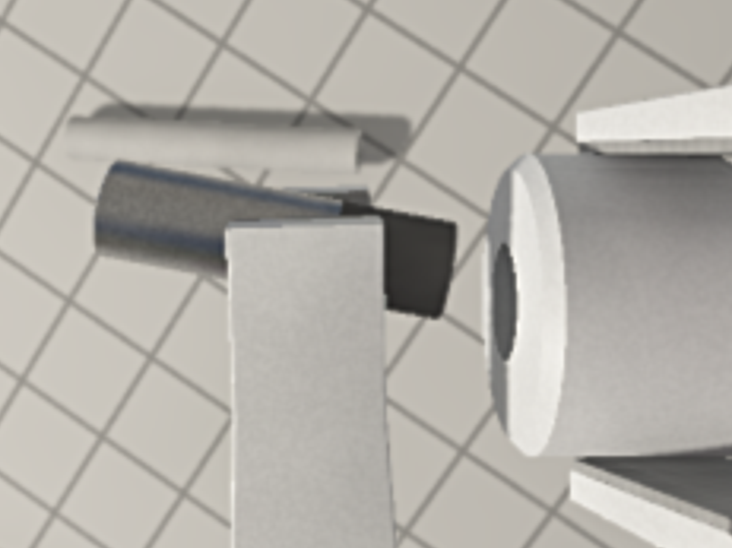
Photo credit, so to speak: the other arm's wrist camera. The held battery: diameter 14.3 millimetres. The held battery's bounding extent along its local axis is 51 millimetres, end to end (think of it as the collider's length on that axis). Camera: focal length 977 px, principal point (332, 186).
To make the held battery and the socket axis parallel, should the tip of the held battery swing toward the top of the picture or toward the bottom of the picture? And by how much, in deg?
up, 10 degrees
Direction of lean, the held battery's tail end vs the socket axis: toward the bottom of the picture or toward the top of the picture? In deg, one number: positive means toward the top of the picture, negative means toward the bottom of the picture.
10
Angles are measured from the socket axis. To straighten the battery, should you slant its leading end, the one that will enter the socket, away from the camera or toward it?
away
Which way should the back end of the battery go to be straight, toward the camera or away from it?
Toward the camera, by 3°.
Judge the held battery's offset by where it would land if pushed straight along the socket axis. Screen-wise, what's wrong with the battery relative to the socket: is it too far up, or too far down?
It's too far up on the screen.
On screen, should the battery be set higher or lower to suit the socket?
lower
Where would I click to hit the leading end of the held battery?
(448, 271)
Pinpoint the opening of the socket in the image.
(504, 301)
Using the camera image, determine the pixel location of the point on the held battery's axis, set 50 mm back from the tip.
(107, 207)
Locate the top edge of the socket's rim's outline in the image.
(503, 242)
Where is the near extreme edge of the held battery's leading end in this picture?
(454, 270)
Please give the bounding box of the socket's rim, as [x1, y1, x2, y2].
[492, 242, 517, 361]
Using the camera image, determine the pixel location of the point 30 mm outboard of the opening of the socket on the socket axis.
(292, 300)
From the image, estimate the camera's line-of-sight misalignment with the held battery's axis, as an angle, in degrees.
84 degrees
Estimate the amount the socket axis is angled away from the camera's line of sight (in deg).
78 degrees
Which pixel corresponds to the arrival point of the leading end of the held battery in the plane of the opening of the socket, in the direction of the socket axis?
(502, 271)
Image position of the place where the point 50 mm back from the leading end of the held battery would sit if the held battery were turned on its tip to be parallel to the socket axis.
(95, 268)
